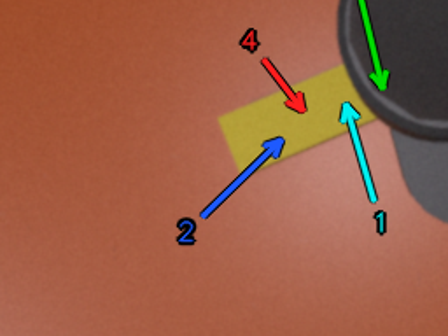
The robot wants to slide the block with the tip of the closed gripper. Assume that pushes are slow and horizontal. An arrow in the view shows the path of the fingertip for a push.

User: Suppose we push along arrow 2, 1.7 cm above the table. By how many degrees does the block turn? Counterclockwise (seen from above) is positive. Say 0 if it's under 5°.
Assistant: 0
